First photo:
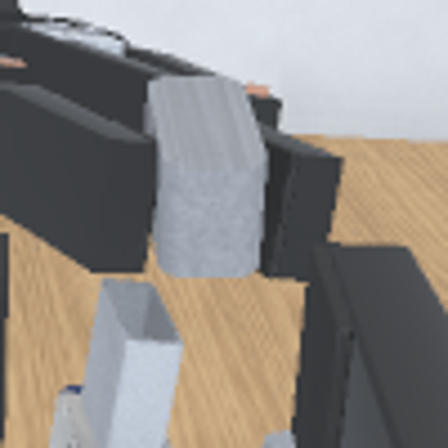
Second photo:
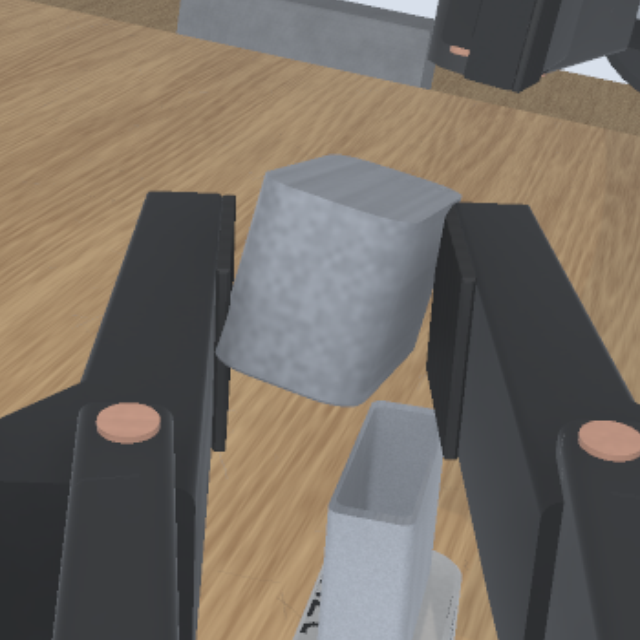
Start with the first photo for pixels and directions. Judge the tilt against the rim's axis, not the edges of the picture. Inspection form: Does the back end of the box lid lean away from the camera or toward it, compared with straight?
The back end leans 13° toward the camera.

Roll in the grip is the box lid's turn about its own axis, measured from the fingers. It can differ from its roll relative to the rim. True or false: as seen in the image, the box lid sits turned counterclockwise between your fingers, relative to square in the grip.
False

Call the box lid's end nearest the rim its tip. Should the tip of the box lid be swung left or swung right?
It should be swung left.

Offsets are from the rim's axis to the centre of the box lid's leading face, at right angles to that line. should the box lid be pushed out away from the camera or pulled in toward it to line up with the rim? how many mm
pulled in toward the camera, 6.6 mm

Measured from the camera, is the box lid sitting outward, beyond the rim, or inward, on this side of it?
Outward

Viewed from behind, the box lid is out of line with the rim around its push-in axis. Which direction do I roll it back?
Counterclockwise

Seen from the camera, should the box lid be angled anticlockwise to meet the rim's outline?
Yes

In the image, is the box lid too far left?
No
